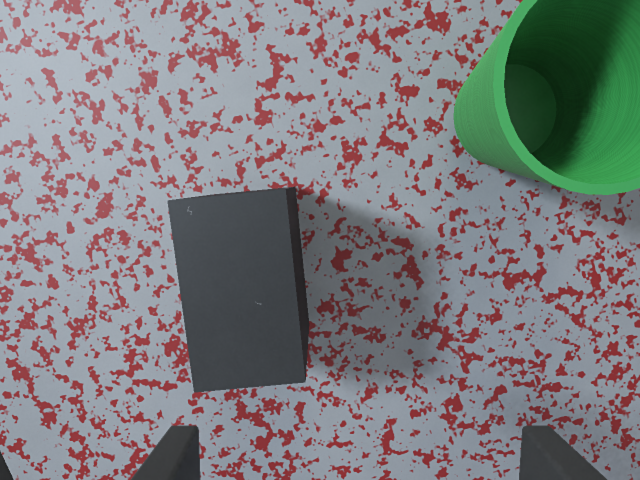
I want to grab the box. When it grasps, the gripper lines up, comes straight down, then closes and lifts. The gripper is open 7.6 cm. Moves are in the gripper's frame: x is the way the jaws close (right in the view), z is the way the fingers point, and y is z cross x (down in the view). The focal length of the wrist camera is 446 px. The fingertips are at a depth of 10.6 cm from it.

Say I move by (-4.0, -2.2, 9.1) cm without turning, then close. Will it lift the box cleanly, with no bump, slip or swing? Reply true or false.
true

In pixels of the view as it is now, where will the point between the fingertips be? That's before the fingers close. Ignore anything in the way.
(249, 280)

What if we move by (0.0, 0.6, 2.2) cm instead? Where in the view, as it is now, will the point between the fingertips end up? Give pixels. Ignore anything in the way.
(352, 429)

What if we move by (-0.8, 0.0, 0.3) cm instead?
(328, 448)

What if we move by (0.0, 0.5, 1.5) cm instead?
(354, 441)

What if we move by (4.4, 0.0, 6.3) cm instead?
(461, 354)

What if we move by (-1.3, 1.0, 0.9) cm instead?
(306, 470)

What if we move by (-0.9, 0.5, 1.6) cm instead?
(322, 439)
